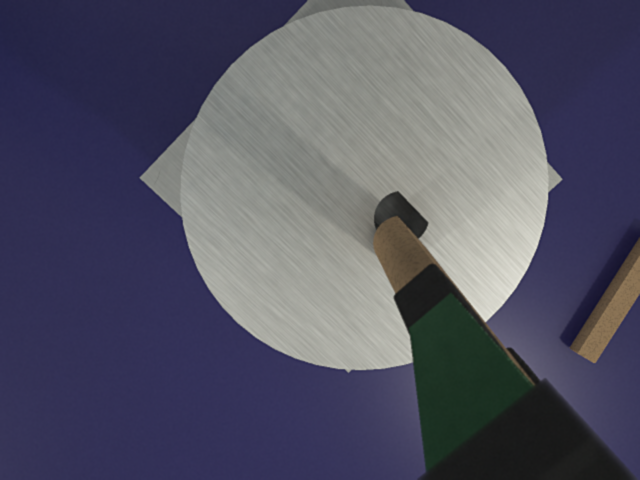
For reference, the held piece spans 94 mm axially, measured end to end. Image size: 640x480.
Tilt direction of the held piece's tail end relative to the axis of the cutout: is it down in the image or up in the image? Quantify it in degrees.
down, 1.7°

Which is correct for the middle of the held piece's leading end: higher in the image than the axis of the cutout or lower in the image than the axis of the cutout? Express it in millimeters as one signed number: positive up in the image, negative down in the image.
-7.6

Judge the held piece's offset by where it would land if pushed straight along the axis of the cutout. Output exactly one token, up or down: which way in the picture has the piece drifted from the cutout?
down

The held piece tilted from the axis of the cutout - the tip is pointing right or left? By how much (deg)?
left, 1.7°

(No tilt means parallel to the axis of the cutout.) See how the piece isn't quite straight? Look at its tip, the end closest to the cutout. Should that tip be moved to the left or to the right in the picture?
Right

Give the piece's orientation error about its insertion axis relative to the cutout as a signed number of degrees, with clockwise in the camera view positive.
1.9°

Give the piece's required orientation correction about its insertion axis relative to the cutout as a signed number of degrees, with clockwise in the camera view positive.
-1.9°
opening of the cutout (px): (401, 218)
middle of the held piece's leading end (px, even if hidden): (399, 241)
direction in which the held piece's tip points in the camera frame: [-0.05, -0.27, 0.96]
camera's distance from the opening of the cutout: 20.7 cm
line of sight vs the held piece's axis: 19.3°
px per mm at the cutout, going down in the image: 2.9
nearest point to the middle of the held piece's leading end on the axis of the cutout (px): (402, 219)
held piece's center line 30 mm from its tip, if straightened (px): (415, 266)
